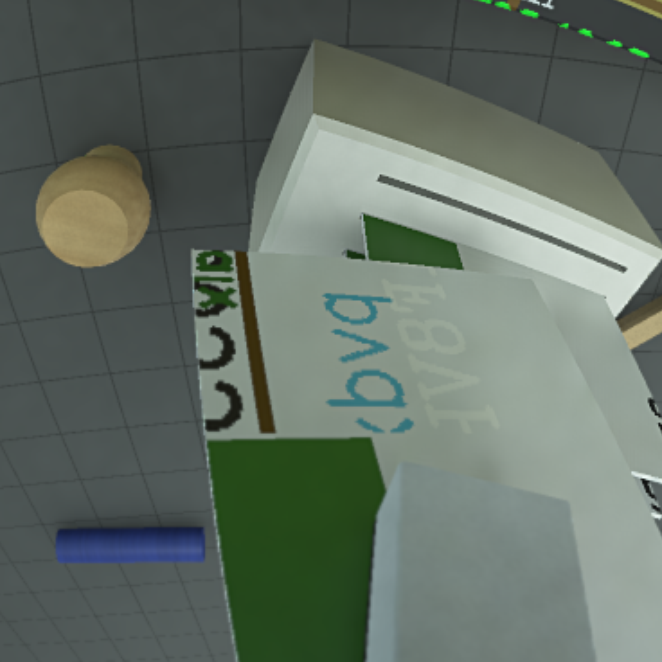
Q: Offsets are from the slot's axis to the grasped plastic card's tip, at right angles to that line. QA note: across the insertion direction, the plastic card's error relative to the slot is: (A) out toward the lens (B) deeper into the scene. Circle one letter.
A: A
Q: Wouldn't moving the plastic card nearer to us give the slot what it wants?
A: No
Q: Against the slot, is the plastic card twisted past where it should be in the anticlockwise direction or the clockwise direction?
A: anticlockwise
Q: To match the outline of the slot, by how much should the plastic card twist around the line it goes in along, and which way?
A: Clockwise, 7°.
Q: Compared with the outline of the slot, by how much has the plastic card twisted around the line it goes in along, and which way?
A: Anticlockwise, 7°.
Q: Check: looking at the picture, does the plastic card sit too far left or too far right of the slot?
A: Too far left
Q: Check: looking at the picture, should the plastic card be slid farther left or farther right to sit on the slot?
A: Farther right
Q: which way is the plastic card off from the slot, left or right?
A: left
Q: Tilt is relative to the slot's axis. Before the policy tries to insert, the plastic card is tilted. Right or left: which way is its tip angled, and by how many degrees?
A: Left, 6 degrees
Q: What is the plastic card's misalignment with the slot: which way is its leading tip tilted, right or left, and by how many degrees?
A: Left, 6 degrees
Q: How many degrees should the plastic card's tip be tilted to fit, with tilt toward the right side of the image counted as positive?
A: 6°
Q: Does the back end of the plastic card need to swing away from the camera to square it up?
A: No
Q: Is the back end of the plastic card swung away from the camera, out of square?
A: Yes
